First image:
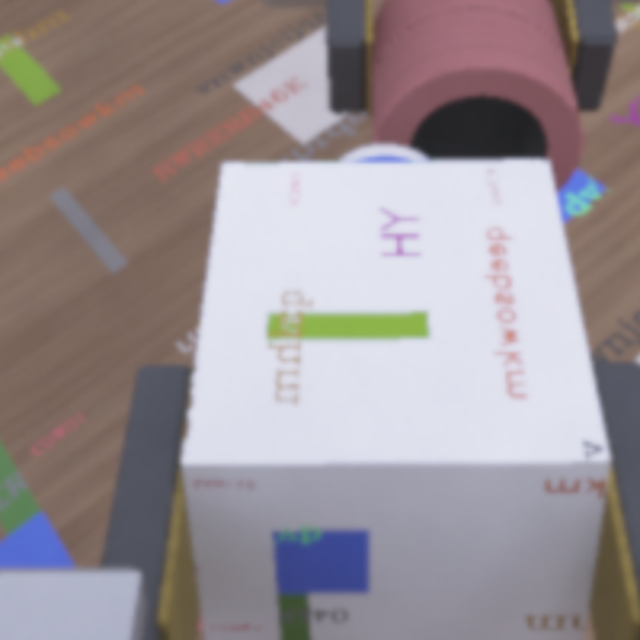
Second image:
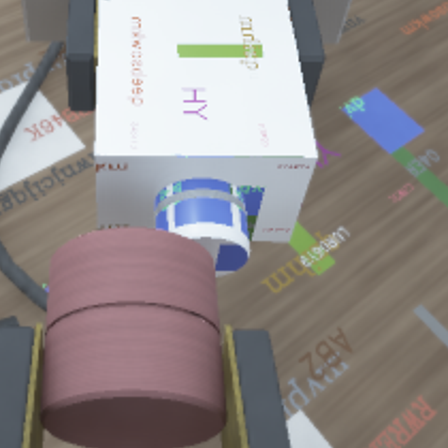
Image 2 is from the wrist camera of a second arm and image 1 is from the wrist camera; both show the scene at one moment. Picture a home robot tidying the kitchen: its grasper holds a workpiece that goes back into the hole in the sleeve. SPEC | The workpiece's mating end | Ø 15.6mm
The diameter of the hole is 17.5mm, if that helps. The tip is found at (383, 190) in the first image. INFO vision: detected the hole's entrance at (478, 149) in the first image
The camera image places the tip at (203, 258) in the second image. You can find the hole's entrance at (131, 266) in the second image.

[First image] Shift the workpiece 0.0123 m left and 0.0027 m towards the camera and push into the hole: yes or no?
No. That move goes the wrong way. Move the workpiece 0.0123 m right and 0.0027 m towards the camera. Then push it straight in.
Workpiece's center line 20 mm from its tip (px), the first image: (387, 318)
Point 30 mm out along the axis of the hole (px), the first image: (504, 344)
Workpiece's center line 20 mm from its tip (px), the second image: (196, 156)
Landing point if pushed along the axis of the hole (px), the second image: (204, 277)
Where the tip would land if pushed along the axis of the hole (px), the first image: (383, 172)

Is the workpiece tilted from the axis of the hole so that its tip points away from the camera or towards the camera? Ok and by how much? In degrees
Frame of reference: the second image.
0.0°
